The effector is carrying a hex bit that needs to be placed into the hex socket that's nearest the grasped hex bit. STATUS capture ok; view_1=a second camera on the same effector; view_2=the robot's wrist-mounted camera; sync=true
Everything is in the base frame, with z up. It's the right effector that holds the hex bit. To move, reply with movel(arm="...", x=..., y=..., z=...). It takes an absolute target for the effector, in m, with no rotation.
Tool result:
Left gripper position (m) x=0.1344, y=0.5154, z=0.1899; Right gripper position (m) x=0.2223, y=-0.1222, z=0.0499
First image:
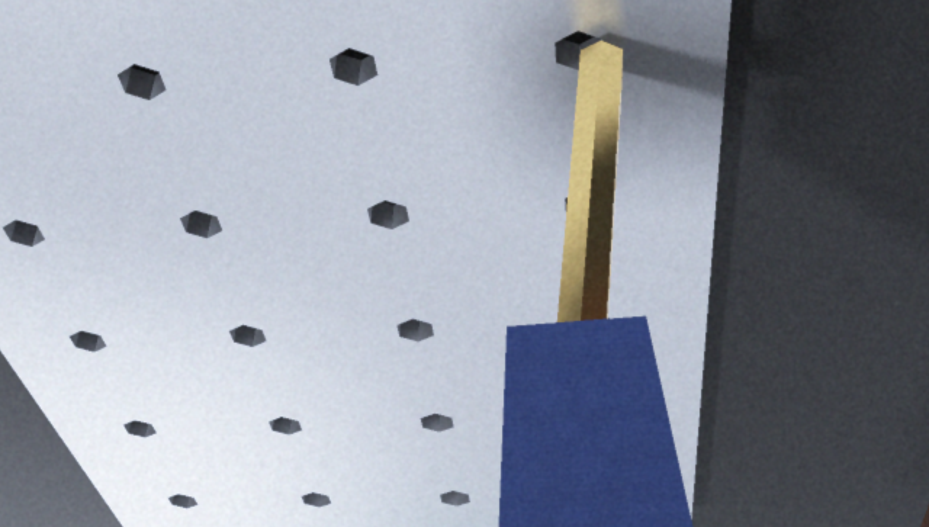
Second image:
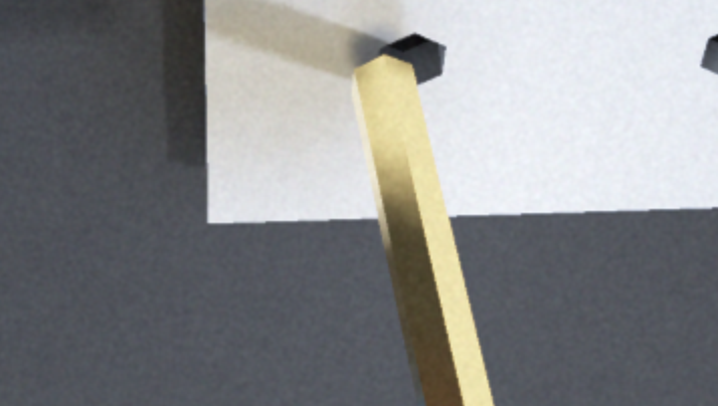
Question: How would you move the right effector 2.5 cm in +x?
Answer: movel(arm="right", x=0.2473, y=-0.1222, z=0.0499)
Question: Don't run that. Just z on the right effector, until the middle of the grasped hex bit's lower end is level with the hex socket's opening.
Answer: movel(arm="right", x=0.2223, y=-0.1222, z=0.0486)
